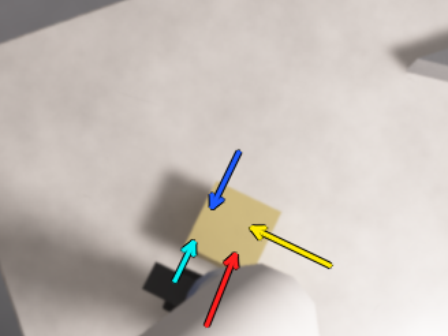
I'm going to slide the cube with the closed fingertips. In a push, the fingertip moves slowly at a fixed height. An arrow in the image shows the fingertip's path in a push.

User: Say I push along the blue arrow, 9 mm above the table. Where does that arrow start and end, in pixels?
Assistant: From (238, 152) to (212, 206)

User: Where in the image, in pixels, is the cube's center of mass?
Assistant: (231, 232)

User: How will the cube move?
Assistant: It slides, and turns counterclockwise by about 15° (seen from above).
